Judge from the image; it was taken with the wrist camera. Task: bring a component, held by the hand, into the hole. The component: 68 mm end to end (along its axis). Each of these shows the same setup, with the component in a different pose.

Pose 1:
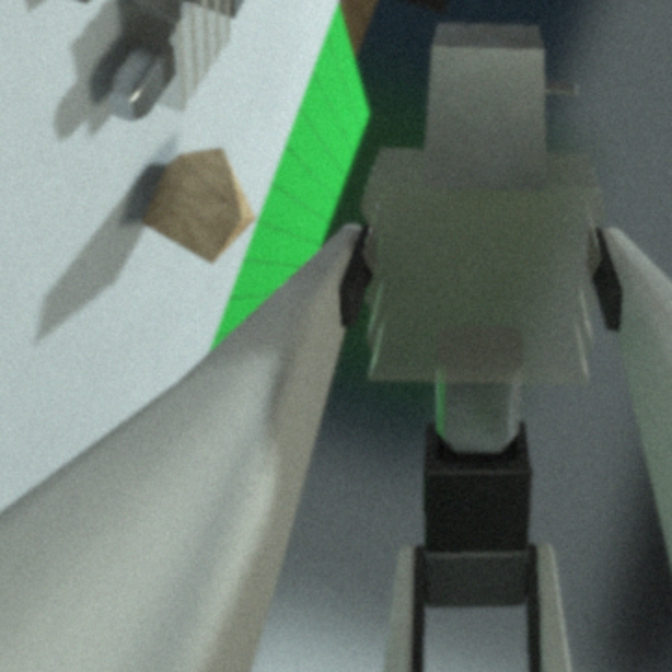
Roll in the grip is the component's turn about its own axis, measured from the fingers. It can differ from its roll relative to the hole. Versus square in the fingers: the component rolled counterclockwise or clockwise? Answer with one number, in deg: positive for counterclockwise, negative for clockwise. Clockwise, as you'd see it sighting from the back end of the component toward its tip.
0

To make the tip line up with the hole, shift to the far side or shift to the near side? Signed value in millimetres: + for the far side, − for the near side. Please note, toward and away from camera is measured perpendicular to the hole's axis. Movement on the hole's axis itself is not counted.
2.1
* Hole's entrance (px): (477, 445)
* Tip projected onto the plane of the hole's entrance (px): (477, 453)
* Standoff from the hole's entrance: 2.9 mm

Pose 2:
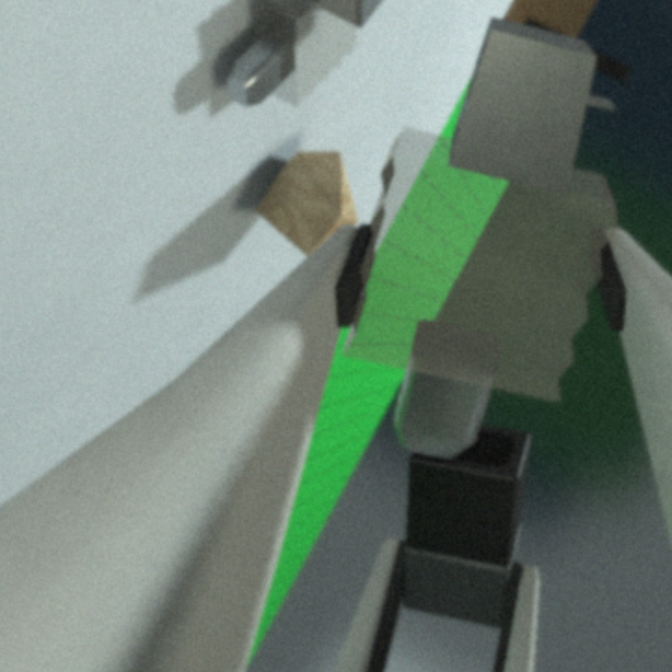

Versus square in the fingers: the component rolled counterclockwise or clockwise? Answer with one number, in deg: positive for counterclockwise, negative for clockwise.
0

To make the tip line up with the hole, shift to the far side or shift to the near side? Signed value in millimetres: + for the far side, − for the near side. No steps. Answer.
1.8
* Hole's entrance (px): (471, 444)
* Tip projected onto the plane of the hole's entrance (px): (429, 449)
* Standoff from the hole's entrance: 1.0 mm

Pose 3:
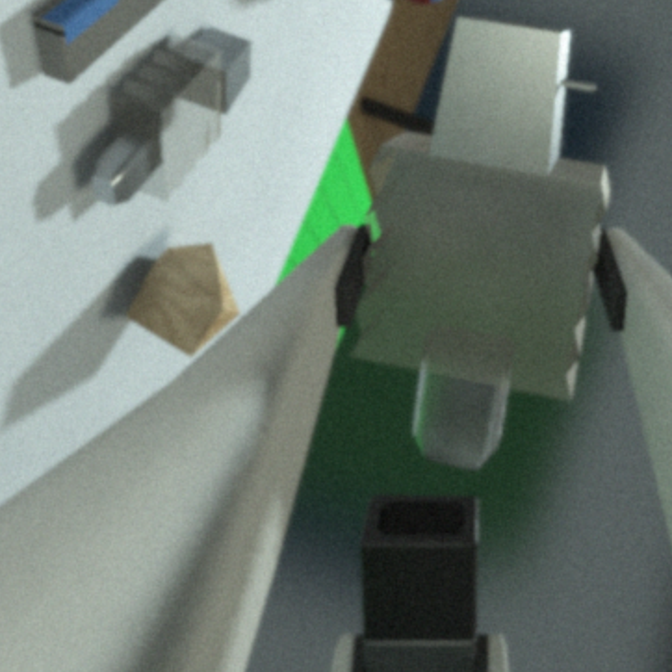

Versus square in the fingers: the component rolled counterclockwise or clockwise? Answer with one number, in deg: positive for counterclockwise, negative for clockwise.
-10

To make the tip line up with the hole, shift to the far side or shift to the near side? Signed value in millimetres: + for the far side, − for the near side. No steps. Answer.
-1.8
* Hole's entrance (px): (421, 518)
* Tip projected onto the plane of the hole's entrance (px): (453, 510)
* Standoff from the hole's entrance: 10.2 mm
